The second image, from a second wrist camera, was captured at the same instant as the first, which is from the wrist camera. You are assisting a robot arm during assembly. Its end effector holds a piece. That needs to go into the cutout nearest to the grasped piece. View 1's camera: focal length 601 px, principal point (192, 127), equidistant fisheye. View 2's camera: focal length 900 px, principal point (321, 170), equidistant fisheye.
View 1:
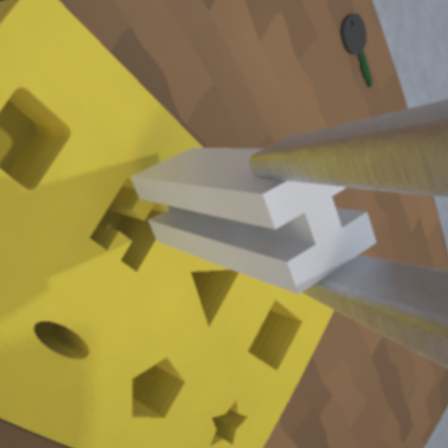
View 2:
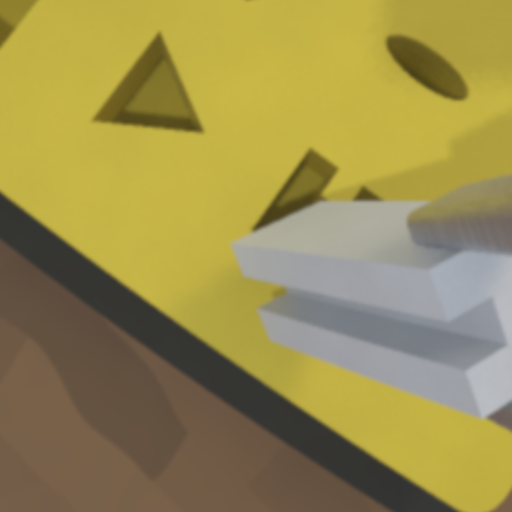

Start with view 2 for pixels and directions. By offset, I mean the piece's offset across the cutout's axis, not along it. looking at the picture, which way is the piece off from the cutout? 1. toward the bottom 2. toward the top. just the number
1
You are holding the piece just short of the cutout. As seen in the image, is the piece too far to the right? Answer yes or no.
No
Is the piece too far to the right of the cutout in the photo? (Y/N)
N
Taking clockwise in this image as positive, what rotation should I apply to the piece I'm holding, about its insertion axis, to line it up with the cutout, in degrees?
-31°
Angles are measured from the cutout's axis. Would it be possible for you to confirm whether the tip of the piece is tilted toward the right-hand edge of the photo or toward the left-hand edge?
It is tilted toward the left-hand edge.
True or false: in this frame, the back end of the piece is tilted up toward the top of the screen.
False
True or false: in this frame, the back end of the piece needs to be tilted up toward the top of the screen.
True
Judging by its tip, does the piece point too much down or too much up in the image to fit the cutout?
up
